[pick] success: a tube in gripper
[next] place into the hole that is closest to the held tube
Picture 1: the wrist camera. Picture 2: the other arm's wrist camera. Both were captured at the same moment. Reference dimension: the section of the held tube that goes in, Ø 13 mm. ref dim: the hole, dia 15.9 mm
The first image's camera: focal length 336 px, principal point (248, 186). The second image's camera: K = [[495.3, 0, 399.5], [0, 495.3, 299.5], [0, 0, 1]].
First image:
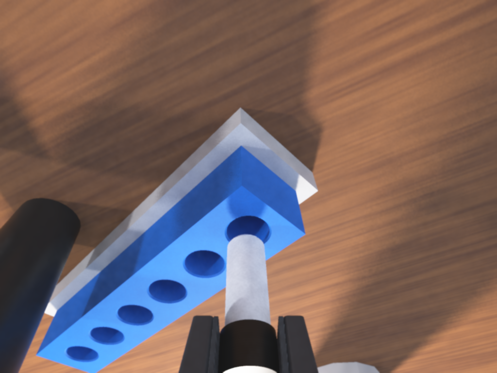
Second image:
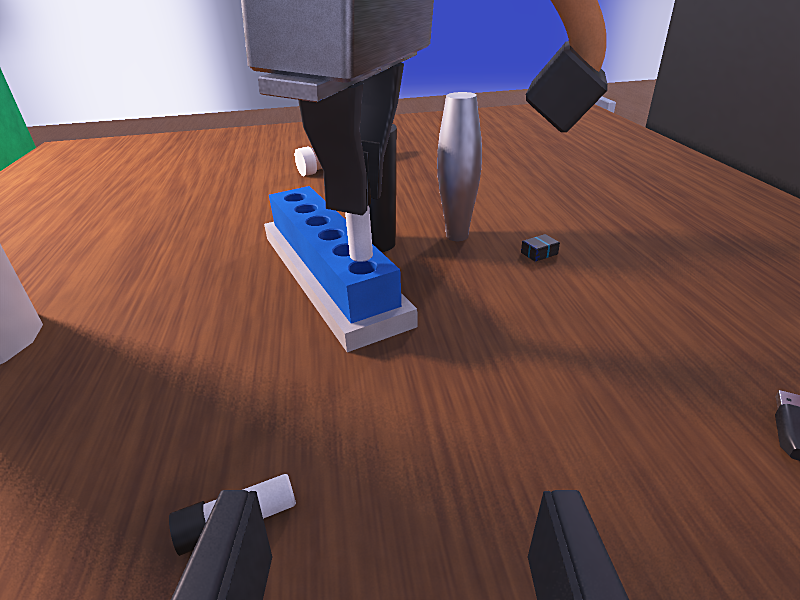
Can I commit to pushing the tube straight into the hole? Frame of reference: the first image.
Yes. It's lined up and straight, so guide it straight in.
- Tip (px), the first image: (245, 246)
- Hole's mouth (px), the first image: (248, 232)
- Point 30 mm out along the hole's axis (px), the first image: (250, 305)
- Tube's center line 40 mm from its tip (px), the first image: (248, 362)
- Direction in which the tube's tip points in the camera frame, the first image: [-0.02, -0.61, 0.79]
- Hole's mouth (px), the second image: (362, 266)
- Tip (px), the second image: (361, 256)
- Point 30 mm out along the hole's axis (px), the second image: (358, 218)
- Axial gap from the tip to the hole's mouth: 6.0 mm
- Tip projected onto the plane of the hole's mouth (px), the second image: (362, 265)
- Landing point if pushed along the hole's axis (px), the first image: (245, 233)
